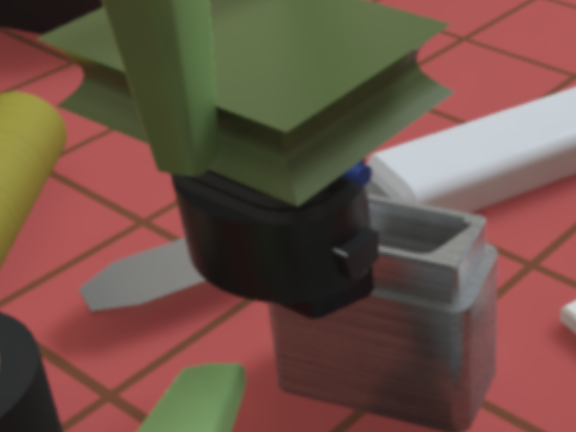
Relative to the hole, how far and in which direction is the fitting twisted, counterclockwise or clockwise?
It's twisted 16° clockwise.
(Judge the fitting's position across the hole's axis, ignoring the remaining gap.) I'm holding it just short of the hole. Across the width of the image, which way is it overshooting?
To the left.
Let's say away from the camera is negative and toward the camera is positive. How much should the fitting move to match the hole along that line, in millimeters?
-13.3 mm
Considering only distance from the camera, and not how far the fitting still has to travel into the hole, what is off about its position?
It is too close to the camera
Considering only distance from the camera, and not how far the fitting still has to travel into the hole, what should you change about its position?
Move it farther from the camera
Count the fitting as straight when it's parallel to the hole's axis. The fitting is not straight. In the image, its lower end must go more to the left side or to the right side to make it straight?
left
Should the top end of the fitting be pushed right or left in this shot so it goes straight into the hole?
Right.
